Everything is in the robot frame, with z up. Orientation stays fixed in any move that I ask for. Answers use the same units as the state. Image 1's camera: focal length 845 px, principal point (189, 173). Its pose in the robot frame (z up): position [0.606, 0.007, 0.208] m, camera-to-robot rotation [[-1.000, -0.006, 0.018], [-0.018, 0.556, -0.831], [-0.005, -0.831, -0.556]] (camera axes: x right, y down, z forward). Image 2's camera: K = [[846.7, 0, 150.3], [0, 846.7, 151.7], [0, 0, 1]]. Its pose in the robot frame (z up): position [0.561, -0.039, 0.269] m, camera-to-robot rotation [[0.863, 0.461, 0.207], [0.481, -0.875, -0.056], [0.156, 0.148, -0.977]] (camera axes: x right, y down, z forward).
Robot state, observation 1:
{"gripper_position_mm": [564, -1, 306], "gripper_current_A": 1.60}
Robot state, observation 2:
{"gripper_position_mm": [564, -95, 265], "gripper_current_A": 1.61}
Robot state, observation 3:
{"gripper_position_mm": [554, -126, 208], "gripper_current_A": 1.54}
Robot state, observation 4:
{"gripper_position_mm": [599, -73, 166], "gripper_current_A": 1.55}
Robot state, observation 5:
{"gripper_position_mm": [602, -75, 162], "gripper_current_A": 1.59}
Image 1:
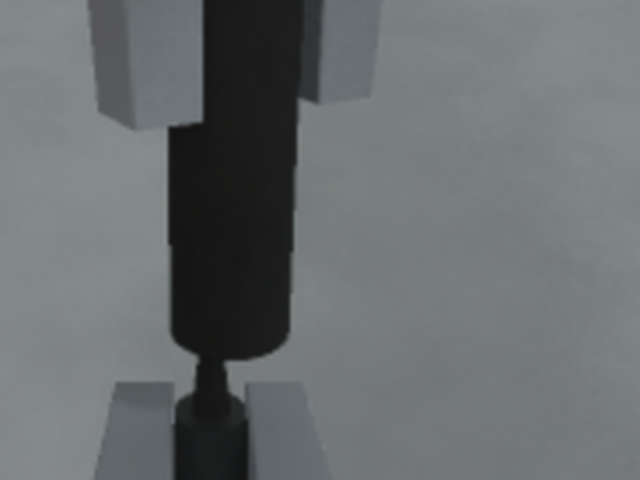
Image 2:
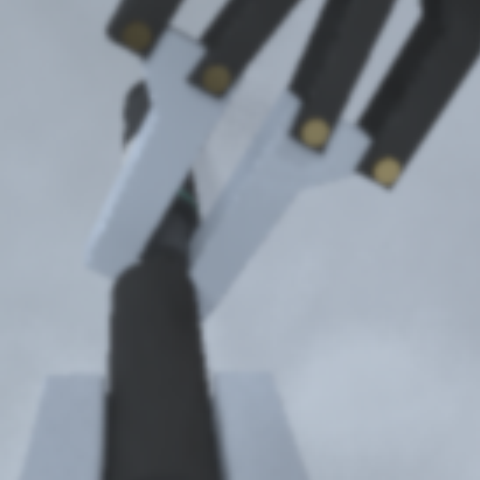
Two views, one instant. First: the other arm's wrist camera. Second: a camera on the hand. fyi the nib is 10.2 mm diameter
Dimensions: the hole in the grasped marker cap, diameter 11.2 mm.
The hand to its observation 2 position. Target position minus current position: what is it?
[-38, -20, 103]
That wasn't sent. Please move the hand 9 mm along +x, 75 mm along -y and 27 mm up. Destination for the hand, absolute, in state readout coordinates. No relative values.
[611, -150, 189]
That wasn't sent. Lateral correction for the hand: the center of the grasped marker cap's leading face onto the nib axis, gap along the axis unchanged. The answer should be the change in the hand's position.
[2, 0, 0]
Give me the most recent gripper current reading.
1.59 A
